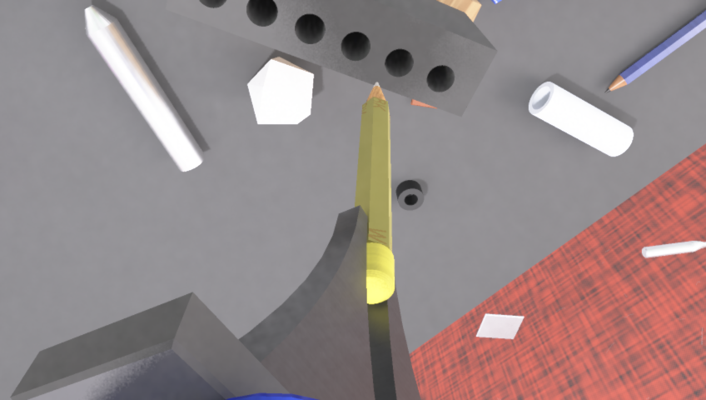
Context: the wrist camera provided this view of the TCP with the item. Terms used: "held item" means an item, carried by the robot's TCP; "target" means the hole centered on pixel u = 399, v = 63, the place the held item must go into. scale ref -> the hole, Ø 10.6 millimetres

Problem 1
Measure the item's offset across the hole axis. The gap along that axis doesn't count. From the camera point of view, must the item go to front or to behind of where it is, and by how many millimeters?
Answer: To front, 1 mm
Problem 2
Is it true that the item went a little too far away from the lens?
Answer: Yes
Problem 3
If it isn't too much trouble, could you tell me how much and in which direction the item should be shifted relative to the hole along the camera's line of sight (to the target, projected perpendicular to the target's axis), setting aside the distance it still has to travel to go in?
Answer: 1 mm toward the camera
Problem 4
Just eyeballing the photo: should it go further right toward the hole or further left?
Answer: It should go further right.
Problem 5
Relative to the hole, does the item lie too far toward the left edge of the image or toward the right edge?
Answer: It lies too far toward the left edge.
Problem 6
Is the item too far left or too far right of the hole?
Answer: left
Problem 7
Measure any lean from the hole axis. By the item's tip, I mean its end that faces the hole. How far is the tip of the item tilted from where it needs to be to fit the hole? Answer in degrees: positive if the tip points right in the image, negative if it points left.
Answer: +6°
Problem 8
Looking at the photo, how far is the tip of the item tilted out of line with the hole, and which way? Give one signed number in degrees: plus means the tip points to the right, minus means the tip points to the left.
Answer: 6°
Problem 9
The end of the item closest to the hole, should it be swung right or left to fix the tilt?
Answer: It should be swung left.
